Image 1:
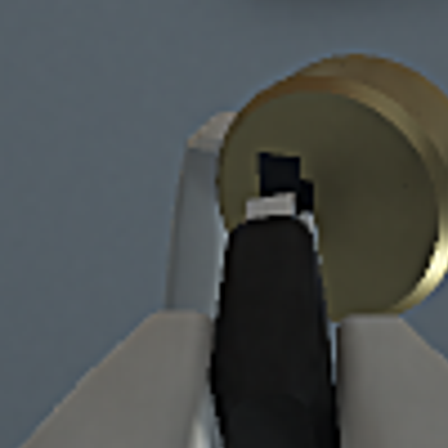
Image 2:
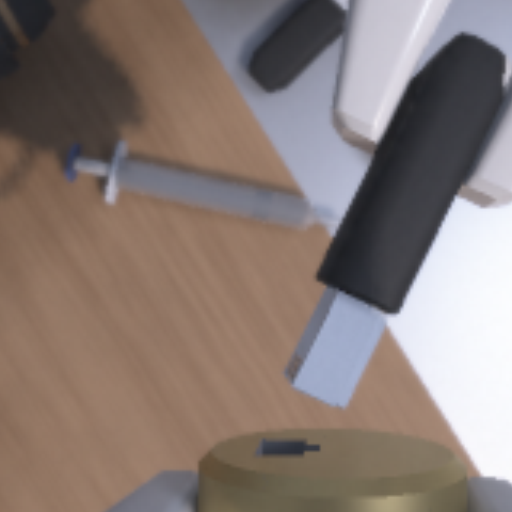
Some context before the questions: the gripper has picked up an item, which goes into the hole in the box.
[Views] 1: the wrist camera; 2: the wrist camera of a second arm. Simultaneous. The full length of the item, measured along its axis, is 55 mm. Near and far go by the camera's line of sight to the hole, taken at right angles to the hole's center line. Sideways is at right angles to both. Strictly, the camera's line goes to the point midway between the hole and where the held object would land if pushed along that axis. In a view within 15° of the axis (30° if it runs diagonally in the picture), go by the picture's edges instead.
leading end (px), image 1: [276, 234]
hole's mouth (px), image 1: [279, 192]
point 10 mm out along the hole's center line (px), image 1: [249, 215]
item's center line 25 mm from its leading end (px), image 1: [276, 311]
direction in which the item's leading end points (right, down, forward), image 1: [0.04, -0.19, 0.98]
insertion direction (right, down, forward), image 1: [0.47, -0.20, 0.86]
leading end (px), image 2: [307, 390]
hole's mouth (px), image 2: [281, 447]
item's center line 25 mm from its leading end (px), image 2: [383, 235]
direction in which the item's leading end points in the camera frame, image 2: [-0.44, 0.90, -0.02]
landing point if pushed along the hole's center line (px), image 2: [306, 451]
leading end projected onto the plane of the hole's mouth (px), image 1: [302, 213]
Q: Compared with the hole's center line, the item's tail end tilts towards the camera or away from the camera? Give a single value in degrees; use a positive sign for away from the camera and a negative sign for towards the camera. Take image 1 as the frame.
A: -20
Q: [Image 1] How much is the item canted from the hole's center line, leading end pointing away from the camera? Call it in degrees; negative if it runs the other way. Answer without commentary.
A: 20
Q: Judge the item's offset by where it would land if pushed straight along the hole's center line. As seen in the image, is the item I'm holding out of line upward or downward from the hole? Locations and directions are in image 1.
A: downward
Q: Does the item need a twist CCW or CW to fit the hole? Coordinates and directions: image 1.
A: It needs an 11° twist CW.
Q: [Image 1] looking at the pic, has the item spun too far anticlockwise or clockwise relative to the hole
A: anticlockwise
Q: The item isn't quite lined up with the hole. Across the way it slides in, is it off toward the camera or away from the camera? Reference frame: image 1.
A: toward
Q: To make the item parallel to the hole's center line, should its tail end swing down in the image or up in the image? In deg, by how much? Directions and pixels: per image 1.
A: 16° up
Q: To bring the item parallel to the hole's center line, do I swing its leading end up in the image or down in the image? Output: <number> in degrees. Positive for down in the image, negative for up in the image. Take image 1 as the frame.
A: 16
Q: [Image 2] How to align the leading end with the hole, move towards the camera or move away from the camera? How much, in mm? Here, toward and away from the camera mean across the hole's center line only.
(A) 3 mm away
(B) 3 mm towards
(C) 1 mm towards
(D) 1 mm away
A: A
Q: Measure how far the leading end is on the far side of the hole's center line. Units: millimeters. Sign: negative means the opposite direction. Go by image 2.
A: -3
